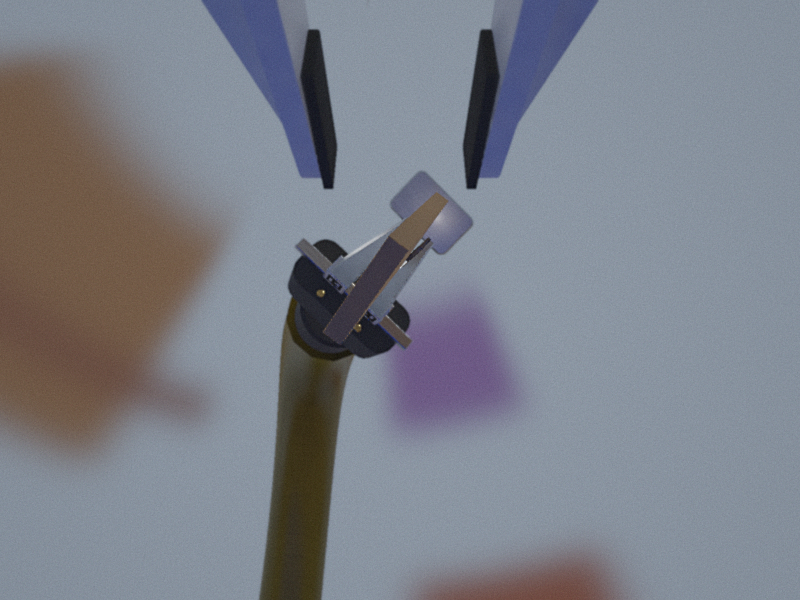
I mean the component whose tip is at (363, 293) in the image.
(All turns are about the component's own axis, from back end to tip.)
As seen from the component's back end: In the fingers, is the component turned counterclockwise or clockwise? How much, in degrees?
Clockwise, 8°
